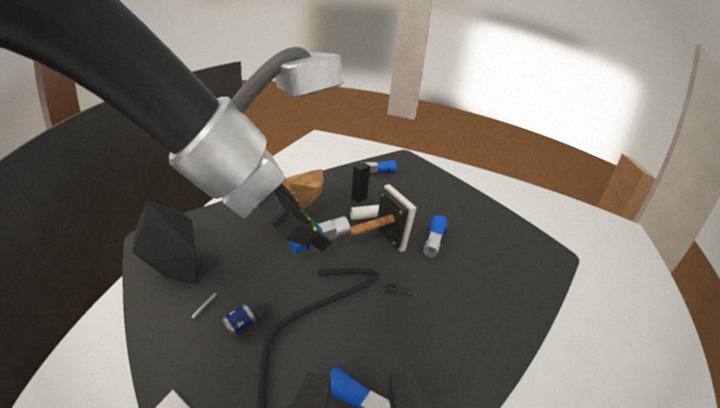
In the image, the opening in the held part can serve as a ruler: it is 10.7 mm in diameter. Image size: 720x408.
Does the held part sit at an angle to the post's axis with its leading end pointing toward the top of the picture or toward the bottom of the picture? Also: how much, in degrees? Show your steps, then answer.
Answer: Leading end at (346, 224)
50 mm back along its center line: (304, 238)
If it were straight, that would be at (304, 236)
The difference has a component of 1.9 px toward the bottom of the picture
At about 0.94 px/mm, that's 1.9 / 0.94 = 2.0 mm
Its rear end leans asin(2.0 / 50) = 2° that way, so its leading end points toward the top of the picture
So: Up, 2 degrees
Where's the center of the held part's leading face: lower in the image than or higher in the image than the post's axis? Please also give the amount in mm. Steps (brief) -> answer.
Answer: Leading end at (346, 224), post at (349, 231)
Gap along the axis ≈ 0.5 mm
Pushed straight on, it lands at (346, 224)
Its miss has a component of 8.2 px toward the top of the picture
Scale that way ≈ 0.89 px/mm
Offset = 8.2 / 0.89 = 9.2 mm
So: Higher, 9.2 mm
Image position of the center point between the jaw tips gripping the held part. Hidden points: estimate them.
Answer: (318, 235)
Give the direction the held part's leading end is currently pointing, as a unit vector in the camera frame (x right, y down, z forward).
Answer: [0.86, -0.27, 0.44]
